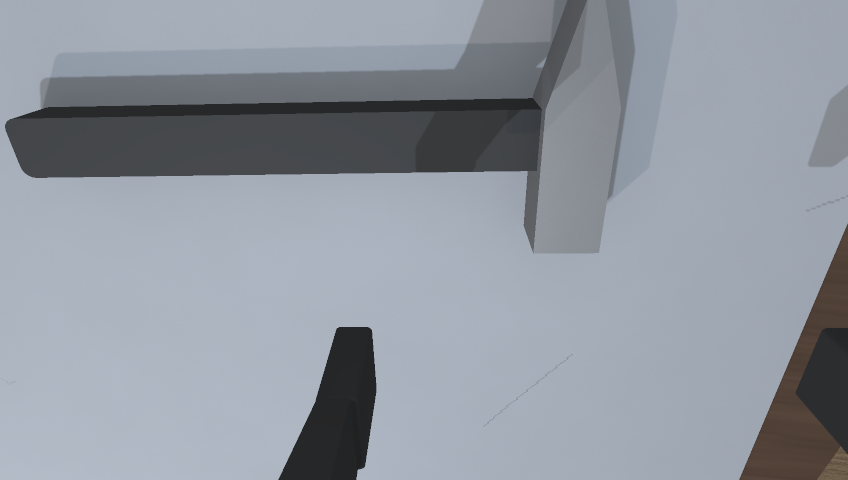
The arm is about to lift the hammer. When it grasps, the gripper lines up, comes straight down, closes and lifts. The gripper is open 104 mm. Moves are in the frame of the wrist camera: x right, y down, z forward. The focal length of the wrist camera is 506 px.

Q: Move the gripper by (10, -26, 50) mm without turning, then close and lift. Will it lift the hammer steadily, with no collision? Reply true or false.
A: true

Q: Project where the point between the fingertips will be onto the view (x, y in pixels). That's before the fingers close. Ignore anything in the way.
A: (570, 248)
